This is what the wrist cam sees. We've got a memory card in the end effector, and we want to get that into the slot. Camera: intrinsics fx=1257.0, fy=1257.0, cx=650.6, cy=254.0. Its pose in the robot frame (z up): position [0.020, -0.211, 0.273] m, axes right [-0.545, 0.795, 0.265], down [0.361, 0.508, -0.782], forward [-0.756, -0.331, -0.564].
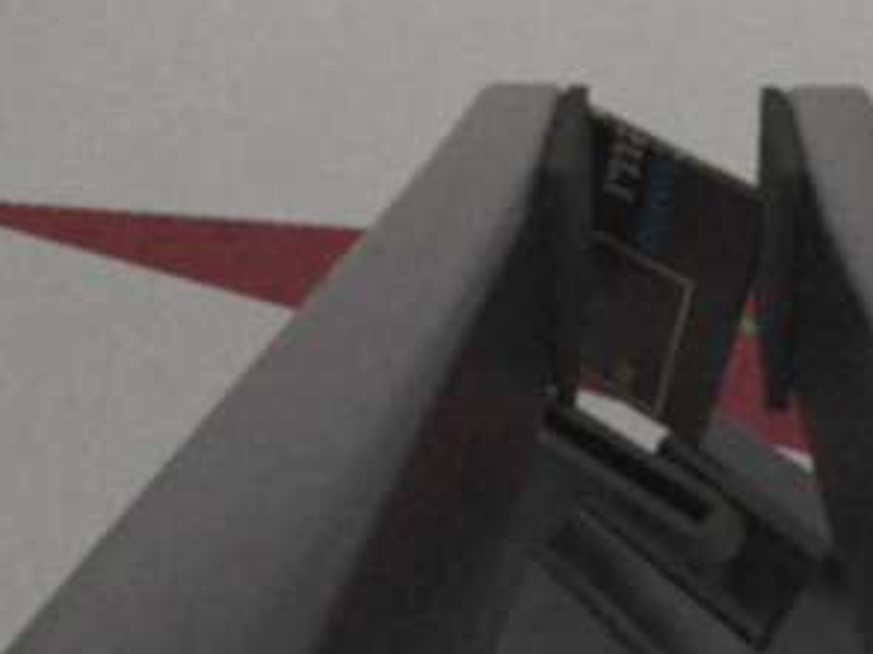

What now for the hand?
Shift the memory card 2 mm right. Then guide it straight in.

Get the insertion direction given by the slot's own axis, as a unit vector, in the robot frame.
[-0.02, 0.08, -1.00]

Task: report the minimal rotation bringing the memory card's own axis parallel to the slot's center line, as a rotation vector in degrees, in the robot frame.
[0, 0, 0]

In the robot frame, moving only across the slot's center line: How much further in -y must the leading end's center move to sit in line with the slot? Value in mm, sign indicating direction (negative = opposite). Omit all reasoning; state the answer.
-2

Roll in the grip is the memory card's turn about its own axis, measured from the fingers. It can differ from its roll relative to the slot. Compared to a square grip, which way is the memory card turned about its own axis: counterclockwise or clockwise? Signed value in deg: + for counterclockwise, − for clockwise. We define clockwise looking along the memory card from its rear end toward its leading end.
-32.8
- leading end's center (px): [613, 391]
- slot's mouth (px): [616, 458]
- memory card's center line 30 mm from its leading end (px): [665, 164]
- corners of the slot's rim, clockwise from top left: [523, 411], [540, 399], [713, 506], [698, 522]
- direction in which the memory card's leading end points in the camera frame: [-0.19, 0.81, 0.55]
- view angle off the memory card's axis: 50.2°
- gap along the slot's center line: 10 mm
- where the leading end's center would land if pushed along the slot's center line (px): [598, 453]
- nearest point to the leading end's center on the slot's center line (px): [631, 396]
